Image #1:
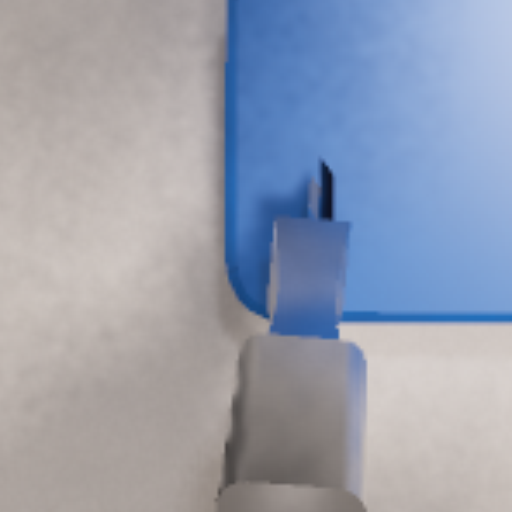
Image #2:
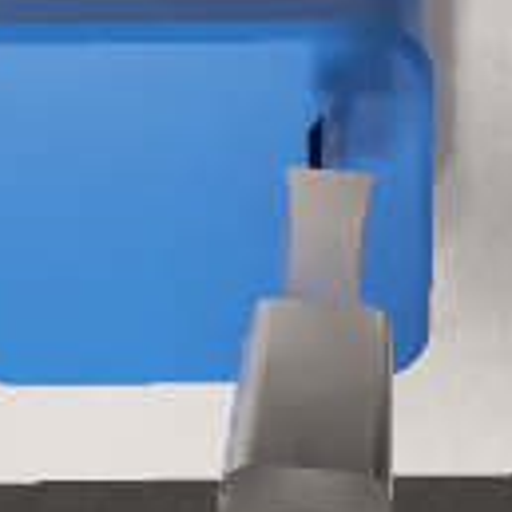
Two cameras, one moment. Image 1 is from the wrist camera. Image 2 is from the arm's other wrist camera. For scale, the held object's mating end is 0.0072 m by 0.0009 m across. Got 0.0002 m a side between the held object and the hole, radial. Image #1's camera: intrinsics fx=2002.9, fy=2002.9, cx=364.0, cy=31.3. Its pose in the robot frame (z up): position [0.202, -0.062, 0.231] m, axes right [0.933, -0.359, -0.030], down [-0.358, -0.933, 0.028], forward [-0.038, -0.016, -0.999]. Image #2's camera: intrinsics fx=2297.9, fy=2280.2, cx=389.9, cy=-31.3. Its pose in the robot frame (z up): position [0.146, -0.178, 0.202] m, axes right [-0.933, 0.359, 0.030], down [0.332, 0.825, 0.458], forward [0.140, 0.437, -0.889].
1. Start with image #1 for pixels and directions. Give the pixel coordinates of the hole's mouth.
(327, 198)

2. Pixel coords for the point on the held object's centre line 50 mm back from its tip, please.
(296, 431)

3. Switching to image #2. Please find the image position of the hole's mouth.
(316, 154)

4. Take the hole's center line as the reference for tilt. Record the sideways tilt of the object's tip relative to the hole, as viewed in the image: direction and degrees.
Right, 2°

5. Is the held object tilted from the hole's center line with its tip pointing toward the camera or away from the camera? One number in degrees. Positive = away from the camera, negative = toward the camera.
+13

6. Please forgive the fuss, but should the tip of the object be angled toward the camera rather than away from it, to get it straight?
Yes

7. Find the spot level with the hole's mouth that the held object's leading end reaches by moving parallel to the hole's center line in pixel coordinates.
(330, 147)

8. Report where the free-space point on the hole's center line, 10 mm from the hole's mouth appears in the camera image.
(316, 218)

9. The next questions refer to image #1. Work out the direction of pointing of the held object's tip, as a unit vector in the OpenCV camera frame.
[0.00, -0.25, 0.97]

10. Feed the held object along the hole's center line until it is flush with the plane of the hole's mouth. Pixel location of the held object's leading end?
(314, 205)

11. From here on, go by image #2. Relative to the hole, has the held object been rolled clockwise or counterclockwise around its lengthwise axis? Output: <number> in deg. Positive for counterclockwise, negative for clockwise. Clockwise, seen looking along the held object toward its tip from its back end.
-5

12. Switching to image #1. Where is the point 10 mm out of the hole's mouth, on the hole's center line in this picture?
(322, 210)

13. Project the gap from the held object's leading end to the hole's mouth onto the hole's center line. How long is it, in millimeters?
2 mm

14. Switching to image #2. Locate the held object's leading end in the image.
(331, 158)

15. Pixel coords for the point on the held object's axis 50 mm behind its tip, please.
(311, 410)

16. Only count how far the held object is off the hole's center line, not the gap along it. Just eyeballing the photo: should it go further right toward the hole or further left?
It should go further left.

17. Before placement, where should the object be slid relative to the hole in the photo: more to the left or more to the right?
It should be slid more to the left.

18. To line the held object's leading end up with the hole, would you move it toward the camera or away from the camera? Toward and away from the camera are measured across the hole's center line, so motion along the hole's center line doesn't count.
Away

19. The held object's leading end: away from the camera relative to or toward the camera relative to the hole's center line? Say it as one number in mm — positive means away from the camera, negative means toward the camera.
-1

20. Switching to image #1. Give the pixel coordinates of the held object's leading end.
(313, 207)
